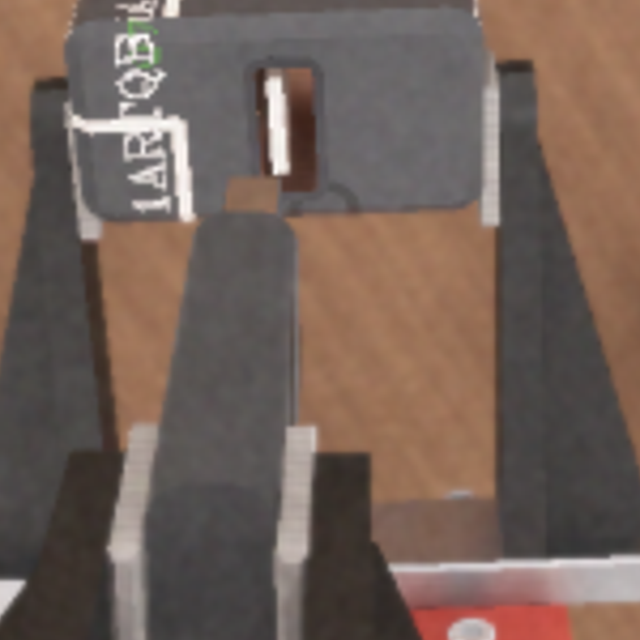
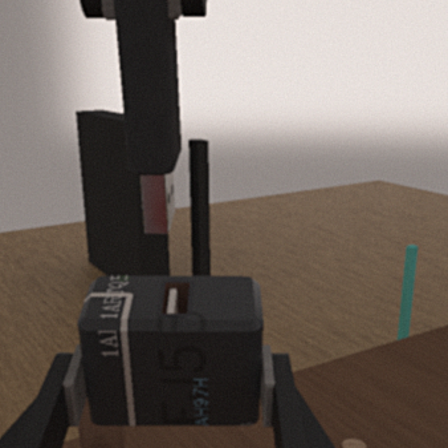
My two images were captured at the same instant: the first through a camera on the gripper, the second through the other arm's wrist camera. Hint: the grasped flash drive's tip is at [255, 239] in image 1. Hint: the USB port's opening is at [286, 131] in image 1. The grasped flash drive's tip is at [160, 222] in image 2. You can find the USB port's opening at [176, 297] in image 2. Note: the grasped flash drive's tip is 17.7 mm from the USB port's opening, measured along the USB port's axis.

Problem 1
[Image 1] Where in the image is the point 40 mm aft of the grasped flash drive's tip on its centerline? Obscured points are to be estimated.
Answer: [222, 519]

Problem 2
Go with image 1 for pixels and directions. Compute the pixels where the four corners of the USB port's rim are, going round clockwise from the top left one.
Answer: [254, 68], [312, 66], [318, 191], [262, 193]

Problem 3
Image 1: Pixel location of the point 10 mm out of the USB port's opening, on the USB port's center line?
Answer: [284, 184]

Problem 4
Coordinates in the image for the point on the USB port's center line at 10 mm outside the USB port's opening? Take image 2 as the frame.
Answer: [174, 255]

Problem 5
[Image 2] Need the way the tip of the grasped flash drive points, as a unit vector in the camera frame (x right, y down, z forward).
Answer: [0.02, 0.87, 0.48]

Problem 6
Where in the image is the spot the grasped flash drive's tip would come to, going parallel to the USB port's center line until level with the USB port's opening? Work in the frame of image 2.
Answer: [164, 300]

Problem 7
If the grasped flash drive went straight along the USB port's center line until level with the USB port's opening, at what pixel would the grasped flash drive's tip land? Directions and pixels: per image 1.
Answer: [262, 141]

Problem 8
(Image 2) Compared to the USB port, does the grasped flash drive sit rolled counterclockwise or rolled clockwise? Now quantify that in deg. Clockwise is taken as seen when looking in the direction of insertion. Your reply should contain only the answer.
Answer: Clockwise, 2 deg

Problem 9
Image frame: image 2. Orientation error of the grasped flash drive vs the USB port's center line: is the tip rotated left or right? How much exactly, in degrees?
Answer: Right, 1 deg

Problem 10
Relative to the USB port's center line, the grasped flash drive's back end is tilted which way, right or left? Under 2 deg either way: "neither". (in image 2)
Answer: neither

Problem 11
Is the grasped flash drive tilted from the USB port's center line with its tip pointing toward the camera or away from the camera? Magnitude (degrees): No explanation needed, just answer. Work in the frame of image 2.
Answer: Toward, 3 deg

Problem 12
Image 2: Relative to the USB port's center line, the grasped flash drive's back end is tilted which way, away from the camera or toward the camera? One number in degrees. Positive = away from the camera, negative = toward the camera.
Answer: 3

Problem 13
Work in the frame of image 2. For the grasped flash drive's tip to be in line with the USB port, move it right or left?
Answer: Right

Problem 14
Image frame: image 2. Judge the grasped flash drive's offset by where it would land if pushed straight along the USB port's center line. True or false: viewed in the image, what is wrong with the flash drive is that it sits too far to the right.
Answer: False

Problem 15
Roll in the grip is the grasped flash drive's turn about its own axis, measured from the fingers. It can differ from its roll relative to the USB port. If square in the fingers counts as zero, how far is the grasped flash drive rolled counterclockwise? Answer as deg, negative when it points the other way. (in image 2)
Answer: 0

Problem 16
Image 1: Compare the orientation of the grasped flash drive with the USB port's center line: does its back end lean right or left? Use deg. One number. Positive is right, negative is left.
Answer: -1

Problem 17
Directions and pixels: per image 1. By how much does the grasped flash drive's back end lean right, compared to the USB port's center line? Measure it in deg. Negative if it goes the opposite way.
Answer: -1
